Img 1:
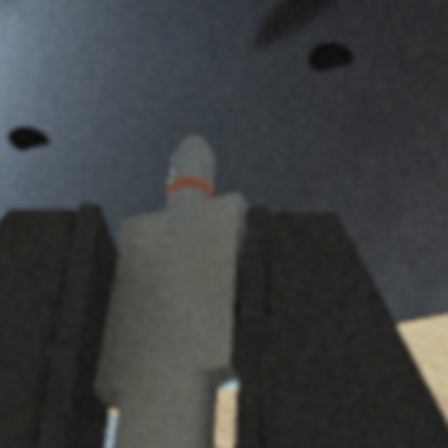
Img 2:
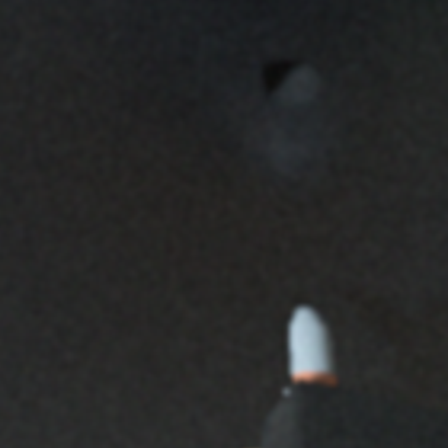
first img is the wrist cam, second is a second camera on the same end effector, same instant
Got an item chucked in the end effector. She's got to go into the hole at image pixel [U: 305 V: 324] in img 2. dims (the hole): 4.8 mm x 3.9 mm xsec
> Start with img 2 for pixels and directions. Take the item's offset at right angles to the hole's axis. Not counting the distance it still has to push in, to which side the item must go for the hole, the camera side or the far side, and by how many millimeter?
To the far side, 15 mm.
